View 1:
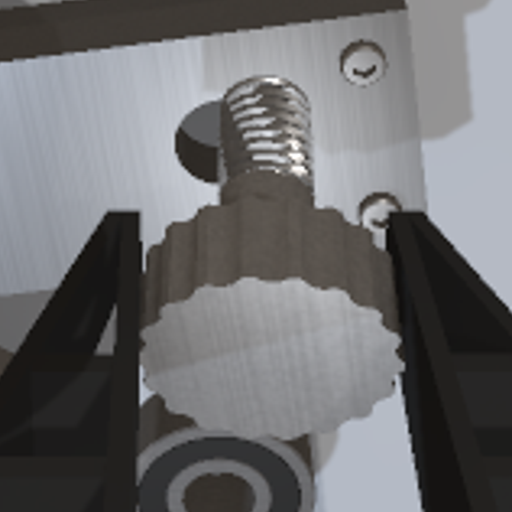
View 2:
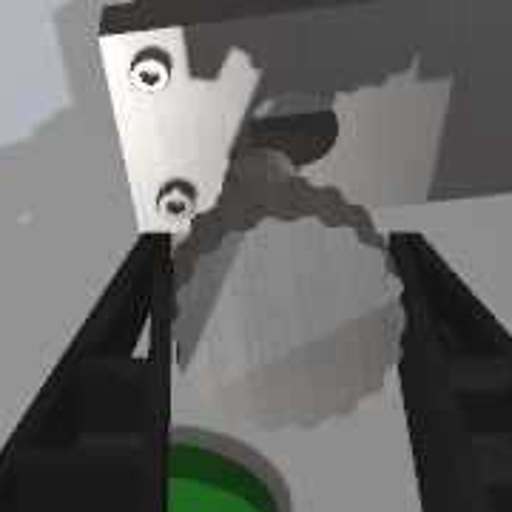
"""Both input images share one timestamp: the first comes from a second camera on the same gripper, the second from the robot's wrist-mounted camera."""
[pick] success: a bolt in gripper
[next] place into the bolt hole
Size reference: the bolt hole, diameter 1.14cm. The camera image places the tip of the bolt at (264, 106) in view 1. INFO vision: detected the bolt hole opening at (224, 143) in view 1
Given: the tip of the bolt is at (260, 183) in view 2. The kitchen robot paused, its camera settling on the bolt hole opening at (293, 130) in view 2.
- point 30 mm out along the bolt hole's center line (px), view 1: (237, 345)
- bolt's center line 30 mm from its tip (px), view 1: (269, 357)
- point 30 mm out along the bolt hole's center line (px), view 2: (315, 311)
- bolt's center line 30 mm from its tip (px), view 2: (289, 322)
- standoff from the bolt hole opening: 2.3 mm
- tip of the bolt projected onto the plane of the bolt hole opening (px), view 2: (259, 171)
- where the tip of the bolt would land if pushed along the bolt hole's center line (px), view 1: (263, 94)
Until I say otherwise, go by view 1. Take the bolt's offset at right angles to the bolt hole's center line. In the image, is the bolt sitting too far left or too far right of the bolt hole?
Right
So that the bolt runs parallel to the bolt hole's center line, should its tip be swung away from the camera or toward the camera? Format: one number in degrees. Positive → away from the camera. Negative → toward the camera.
12.0
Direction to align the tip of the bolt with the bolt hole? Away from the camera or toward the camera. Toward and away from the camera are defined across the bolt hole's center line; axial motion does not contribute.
away
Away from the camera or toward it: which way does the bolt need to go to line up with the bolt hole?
away
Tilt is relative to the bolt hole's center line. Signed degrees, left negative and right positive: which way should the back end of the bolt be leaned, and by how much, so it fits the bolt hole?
+3.8°
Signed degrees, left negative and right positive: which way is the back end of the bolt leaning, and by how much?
-3.8°
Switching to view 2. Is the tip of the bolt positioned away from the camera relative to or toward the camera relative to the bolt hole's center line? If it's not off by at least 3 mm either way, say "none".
away
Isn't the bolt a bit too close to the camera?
No
